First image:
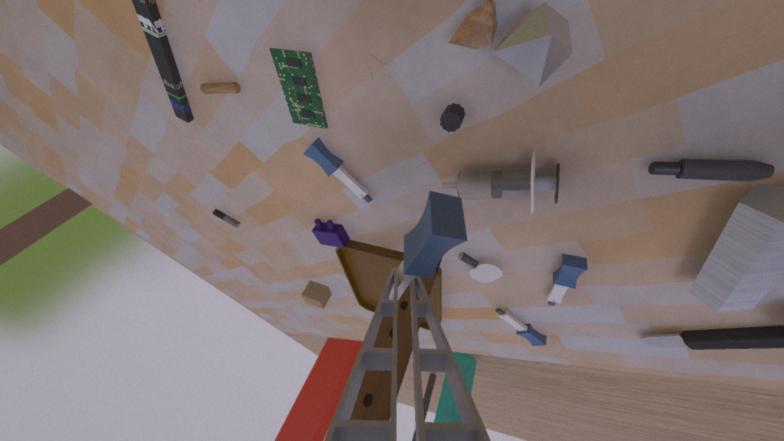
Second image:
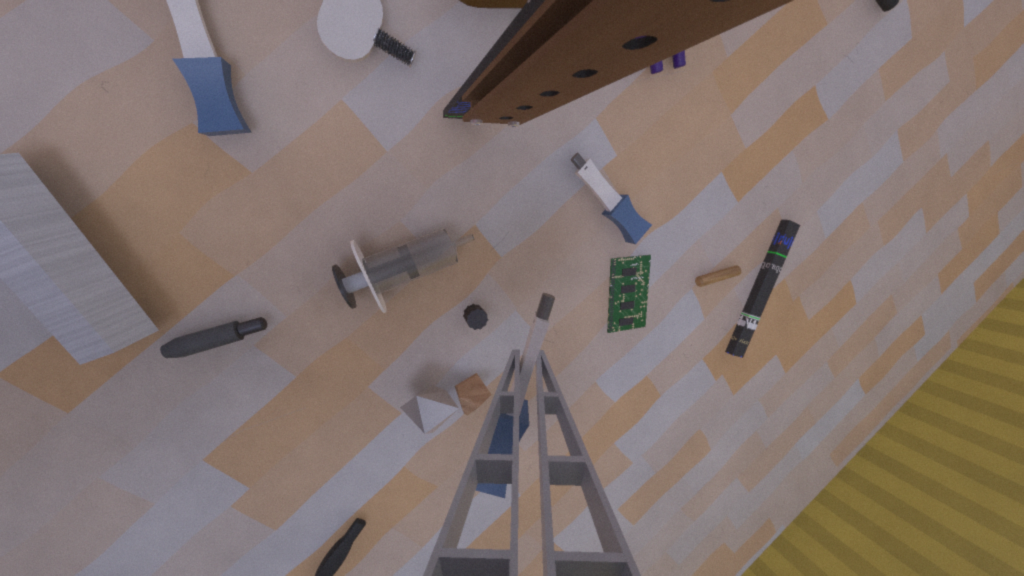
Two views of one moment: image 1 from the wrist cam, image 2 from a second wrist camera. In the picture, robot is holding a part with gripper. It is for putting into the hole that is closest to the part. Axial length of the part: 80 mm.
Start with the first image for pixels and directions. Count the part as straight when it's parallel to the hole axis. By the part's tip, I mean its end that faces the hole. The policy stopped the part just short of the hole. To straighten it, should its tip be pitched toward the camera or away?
Its tip should be pitched toward the camera.

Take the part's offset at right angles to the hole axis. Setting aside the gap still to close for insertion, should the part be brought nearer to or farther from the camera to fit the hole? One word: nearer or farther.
farther

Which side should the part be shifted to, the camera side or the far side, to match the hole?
The far side, 3 mm.

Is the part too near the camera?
Yes

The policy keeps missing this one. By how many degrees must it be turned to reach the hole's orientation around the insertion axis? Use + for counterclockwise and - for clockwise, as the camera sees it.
-20°

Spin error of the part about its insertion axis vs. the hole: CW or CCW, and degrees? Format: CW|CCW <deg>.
CCW 20

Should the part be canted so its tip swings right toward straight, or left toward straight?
Right

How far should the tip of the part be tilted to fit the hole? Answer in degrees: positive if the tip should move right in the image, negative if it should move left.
+16°

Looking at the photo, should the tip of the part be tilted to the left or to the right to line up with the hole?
To the right.

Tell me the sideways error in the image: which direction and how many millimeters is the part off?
Left, 2 mm

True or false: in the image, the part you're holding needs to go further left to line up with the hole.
False

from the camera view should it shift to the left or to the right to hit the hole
to the right
